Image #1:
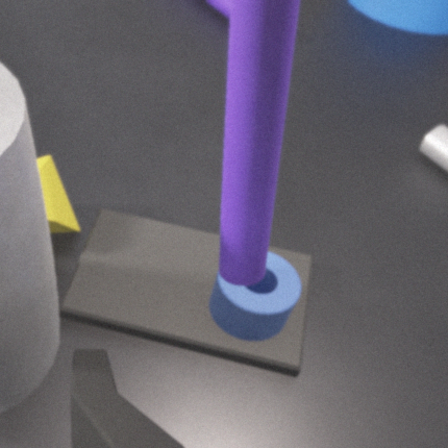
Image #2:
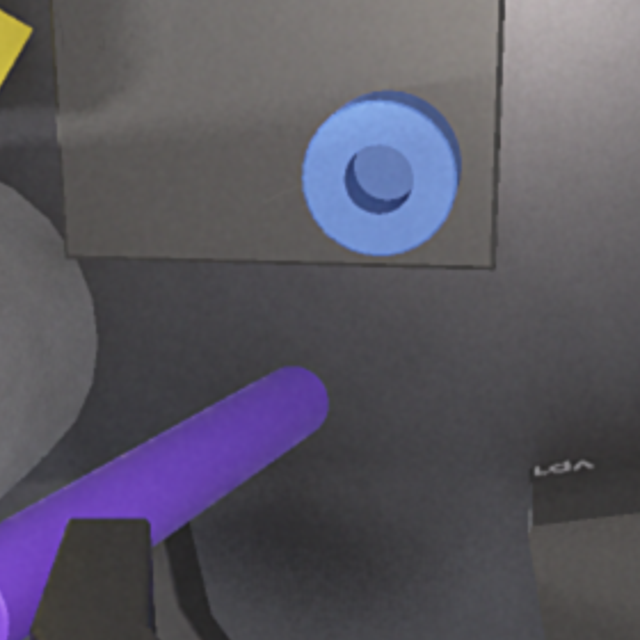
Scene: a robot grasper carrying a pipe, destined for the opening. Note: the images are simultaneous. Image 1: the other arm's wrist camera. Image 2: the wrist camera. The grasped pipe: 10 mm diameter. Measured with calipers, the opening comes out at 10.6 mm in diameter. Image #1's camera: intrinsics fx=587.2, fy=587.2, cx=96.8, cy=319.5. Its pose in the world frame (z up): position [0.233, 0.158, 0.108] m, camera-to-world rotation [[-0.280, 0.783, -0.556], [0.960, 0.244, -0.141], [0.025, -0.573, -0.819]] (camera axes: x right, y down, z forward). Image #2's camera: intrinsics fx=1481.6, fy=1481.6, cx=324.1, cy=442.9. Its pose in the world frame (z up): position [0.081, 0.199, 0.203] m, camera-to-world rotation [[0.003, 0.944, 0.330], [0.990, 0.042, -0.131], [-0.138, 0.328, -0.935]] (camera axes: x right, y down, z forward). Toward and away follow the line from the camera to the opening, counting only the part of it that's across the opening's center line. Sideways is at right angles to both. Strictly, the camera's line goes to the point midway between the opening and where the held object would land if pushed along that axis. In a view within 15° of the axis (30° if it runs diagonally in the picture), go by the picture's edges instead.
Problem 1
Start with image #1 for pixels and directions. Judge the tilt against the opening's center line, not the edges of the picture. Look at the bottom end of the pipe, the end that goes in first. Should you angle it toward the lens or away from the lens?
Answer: away
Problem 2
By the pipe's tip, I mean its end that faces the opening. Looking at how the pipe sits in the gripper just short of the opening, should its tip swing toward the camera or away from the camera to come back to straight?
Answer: Its tip should swing 4° away from the camera.
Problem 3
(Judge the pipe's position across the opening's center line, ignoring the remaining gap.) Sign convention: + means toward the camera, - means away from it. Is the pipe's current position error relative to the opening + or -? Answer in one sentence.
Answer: The error is +.
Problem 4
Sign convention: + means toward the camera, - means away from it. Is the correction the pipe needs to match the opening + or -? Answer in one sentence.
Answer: The correction is -.
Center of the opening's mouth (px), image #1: [259, 279]
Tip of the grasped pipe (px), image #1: [241, 270]
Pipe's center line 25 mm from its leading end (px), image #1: [250, 172]
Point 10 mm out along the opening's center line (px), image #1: [268, 256]
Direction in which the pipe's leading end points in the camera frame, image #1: [0.12, 0.67, 0.73]
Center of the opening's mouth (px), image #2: [378, 179]
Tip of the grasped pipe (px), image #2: [294, 401]
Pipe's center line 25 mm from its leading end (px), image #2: [228, 443]
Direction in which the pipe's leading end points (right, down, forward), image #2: [0.31, -0.23, 0.92]
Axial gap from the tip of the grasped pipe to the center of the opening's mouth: 31 mm
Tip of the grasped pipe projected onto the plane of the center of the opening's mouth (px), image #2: [324, 342]
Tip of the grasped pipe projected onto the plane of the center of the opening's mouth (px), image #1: [215, 345]
